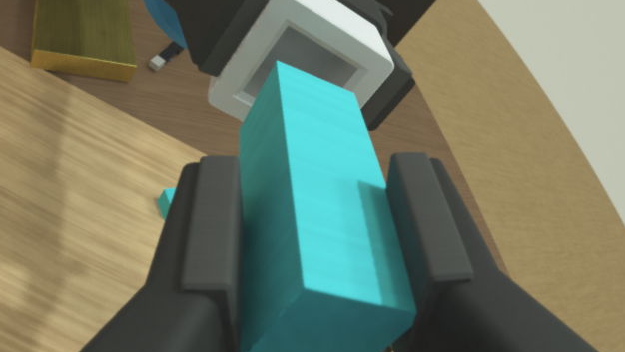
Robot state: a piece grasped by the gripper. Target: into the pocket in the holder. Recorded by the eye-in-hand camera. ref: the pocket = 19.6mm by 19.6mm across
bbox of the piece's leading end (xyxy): [238, 60, 354, 155]
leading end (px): (295, 111)
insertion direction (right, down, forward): [-0.02, -0.58, 0.81]
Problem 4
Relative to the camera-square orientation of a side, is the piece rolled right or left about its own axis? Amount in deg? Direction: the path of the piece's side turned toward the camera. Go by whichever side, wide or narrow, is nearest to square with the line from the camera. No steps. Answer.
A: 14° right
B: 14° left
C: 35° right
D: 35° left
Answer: C
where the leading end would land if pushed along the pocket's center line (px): (292, 79)
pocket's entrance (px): (300, 82)
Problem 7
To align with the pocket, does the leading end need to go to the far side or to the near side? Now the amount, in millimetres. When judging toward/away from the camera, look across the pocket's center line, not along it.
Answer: far side, 1 mm
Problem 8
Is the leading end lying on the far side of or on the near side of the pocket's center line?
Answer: near side
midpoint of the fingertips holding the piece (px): (313, 209)
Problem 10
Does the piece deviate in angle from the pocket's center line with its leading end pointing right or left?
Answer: left
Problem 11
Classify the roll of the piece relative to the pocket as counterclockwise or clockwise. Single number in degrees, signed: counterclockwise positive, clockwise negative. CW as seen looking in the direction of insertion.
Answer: +7
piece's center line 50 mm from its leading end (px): (329, 322)
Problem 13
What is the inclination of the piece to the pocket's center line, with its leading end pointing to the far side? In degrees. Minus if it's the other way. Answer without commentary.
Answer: -2
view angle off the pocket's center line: 29°
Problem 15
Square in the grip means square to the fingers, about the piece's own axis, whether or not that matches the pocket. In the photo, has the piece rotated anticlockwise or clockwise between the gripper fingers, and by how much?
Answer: It has rotated 27° clockwise between the fingers.
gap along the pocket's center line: 14 mm
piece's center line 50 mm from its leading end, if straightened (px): (314, 318)
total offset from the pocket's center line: 2 mm
